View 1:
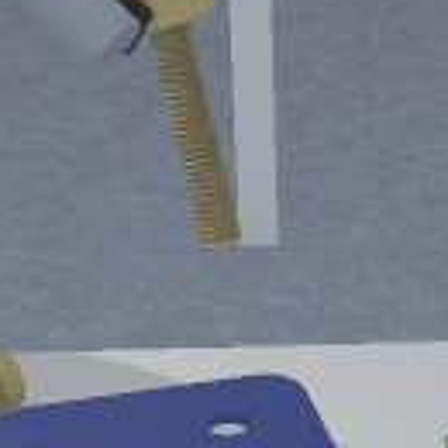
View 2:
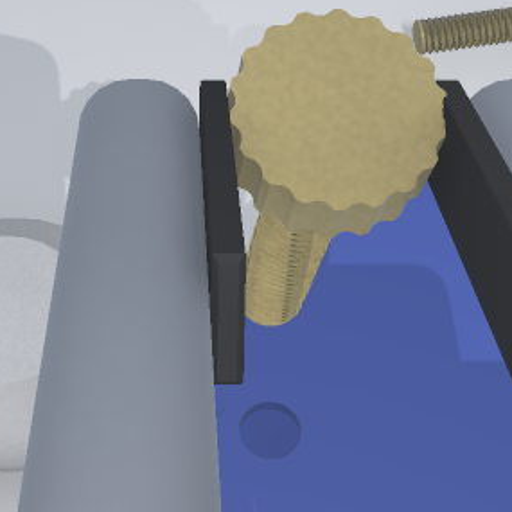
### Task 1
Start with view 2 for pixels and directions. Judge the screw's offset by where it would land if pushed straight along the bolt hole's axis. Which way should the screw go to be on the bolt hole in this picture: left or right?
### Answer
right
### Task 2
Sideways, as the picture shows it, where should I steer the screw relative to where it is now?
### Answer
Further right
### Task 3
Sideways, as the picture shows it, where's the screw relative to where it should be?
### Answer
Too far left
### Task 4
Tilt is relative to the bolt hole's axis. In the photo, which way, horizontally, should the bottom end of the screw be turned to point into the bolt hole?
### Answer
Right
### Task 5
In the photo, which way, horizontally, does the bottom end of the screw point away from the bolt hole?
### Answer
Left
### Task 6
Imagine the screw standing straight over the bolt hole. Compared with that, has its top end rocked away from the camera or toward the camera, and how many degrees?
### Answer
Toward the camera, 10 degrees.
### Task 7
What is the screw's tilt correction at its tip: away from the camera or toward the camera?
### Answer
The tip needs 10° toward the camera.
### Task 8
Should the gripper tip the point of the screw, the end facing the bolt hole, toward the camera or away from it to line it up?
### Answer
Toward the camera
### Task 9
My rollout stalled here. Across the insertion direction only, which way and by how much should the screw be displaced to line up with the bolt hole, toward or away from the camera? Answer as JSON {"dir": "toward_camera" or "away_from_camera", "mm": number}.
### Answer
{"dir": "away_from_camera", "mm": 1.0}
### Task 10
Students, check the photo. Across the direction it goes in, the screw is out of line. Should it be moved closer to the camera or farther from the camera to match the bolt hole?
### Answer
Farther
